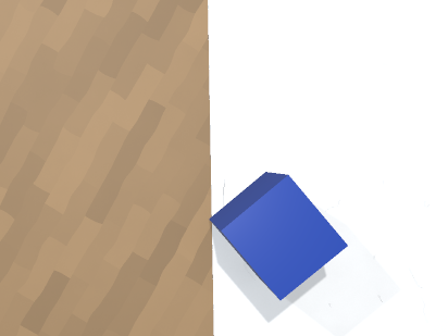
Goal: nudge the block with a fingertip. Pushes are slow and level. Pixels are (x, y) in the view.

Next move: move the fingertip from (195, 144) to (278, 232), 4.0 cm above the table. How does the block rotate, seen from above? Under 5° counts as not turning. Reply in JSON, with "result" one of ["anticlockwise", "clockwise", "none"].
{"result": "none"}
